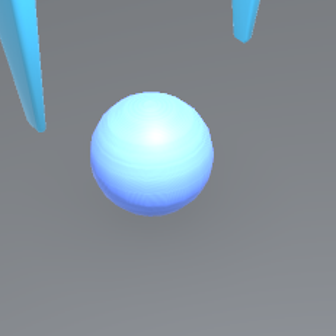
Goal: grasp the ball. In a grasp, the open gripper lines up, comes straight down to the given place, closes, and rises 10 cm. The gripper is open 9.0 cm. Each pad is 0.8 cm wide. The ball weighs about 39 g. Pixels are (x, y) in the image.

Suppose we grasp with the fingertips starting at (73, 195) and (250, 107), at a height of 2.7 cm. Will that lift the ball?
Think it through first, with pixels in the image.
Way in: clear.
The fingers overlap it by 2.3 cm from their tips.
Width at the pads: 4.9 cm
Once gripped, the pads press on it about 10° from head-on.
Weight: about 39 g
Center of mass: (151, 154), 0.3 cm horizontally from the middle of where it's gripped
The pads can hold that.
Answer: Yes
